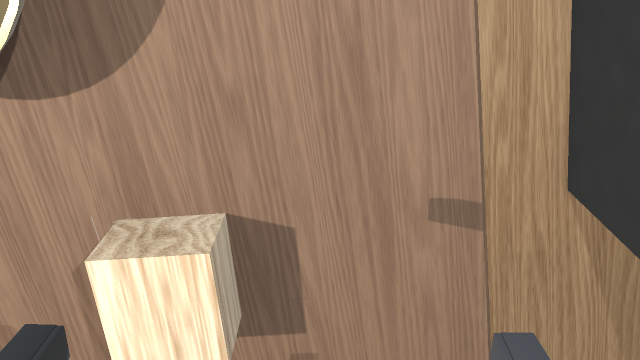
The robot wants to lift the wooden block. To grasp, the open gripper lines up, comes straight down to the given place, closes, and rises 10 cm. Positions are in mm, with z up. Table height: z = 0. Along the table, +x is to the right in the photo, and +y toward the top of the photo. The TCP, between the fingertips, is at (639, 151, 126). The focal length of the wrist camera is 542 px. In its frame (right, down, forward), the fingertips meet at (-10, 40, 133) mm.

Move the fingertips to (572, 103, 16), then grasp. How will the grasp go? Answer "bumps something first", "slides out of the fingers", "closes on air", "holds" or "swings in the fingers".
holds

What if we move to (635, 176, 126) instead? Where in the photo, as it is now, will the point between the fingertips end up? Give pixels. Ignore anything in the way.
(259, 253)

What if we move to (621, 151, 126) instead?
(206, 343)
